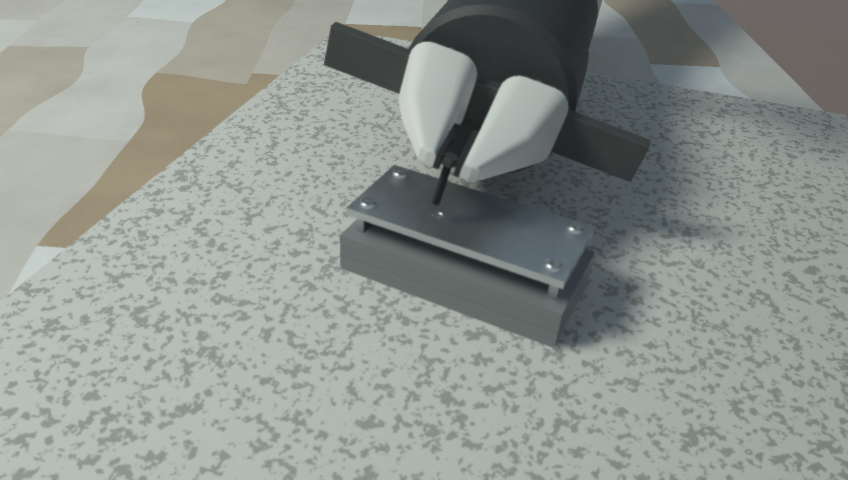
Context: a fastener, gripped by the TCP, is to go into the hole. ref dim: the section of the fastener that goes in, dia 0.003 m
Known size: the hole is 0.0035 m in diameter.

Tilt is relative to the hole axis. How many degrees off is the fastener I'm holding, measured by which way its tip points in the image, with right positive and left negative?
-12°
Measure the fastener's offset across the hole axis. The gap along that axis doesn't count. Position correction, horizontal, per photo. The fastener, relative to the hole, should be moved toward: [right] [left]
Right
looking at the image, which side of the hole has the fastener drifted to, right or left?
left
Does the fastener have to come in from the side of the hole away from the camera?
No
